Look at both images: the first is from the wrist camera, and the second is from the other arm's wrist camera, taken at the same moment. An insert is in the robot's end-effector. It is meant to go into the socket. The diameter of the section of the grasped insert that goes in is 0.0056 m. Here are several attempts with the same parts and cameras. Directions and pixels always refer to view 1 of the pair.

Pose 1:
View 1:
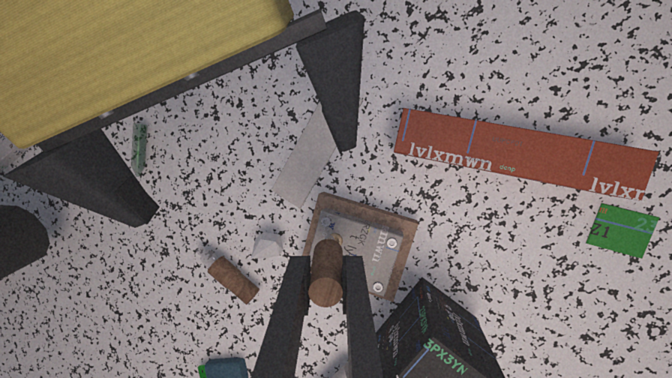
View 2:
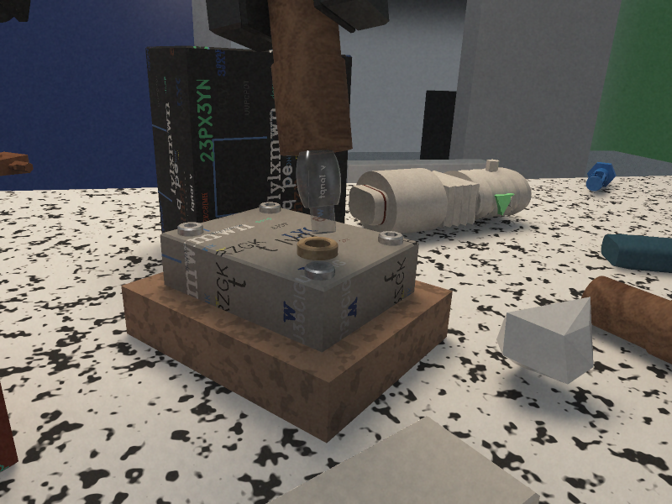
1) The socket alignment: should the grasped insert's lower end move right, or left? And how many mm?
Right, 2.6 mm
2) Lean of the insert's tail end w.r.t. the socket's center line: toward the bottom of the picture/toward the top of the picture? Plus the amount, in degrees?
Down, 9.6°
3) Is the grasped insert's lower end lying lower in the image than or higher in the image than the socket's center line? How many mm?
Higher, 2.5 mm
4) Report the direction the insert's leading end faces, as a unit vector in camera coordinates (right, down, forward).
[0.00, -0.27, 0.96]

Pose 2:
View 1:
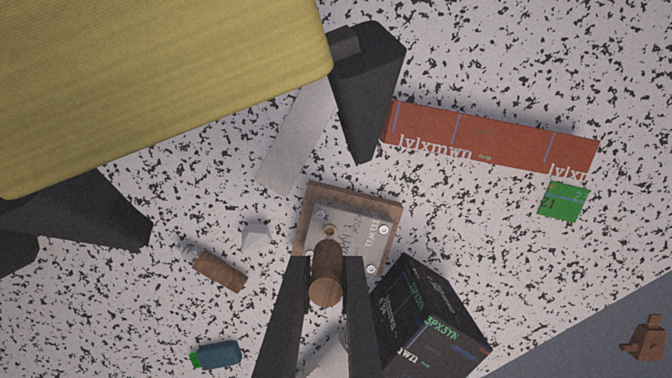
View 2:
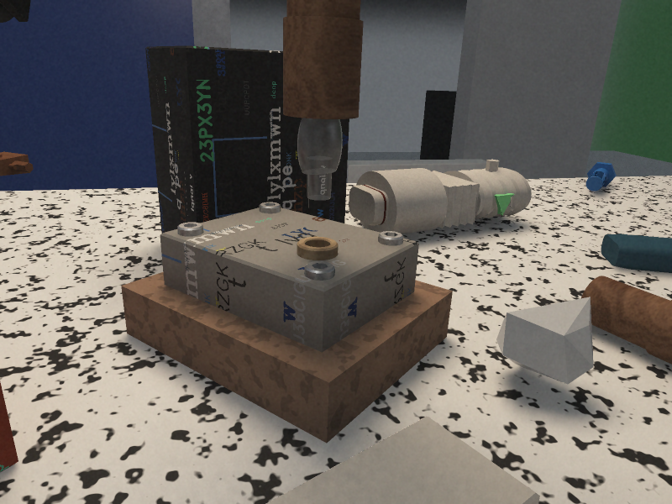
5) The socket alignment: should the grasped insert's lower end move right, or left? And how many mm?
0.0 mm
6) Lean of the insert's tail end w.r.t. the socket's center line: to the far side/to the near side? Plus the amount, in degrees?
0.0°
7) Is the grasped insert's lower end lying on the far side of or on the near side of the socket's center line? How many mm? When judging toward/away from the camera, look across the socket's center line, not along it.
0.0 mm
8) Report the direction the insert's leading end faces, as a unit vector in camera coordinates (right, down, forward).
[0.00, -0.27, 0.96]

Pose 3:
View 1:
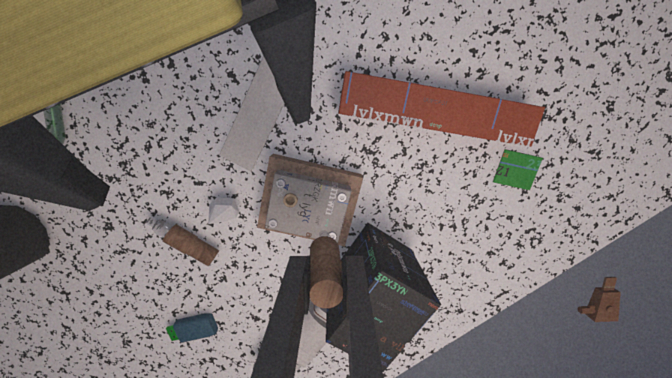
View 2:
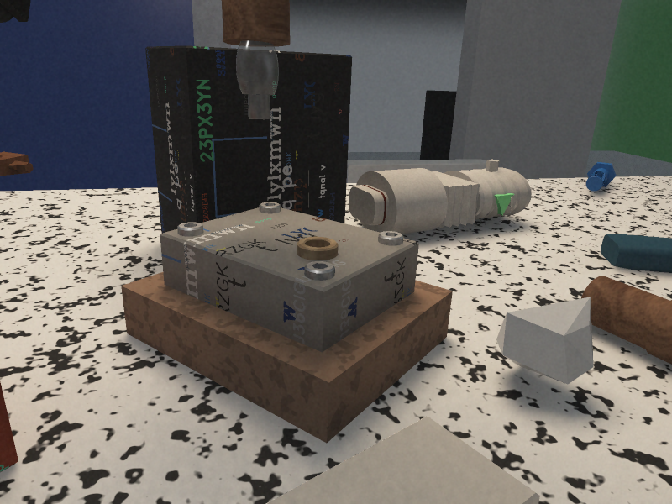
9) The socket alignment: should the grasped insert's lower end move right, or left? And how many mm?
Left, 26.3 mm
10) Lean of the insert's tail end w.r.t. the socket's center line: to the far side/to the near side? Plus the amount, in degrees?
Far side, 2.5°
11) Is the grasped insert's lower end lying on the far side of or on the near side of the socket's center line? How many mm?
Far side, 6.9 mm
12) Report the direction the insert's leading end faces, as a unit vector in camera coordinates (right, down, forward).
[-0.06, -0.34, 0.94]
